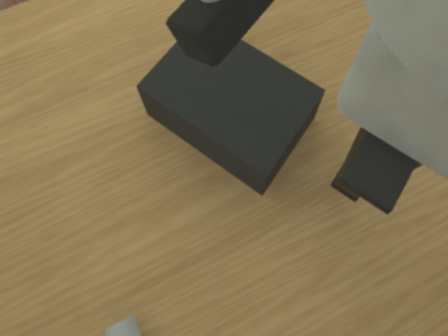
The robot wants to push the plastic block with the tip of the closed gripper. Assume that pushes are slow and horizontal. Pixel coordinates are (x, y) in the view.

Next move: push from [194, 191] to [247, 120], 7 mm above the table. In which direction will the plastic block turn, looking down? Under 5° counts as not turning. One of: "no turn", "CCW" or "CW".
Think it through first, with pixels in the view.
In the view, it goes mostly up.
The center of mass is at [230, 103]. Projected to the push's height, it's at [230, 112].
The push's line passes right of the center of mass.
Pushing up, right of the center of mass, turns it counterclockwise.
Answer: CCW
